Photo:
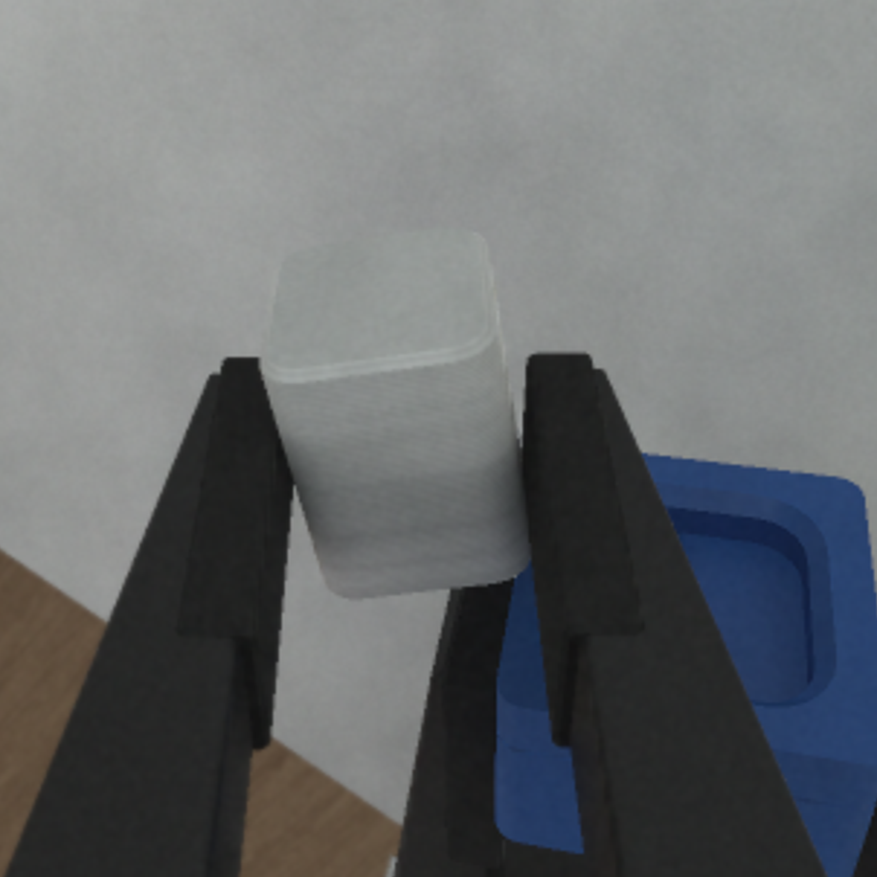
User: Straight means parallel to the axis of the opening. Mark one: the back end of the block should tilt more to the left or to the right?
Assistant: right
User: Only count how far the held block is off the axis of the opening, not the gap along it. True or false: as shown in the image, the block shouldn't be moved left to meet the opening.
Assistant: True
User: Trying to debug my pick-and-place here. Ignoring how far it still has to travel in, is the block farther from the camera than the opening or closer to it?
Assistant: Farther
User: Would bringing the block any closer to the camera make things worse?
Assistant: No
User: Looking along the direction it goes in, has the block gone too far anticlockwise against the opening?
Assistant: Yes
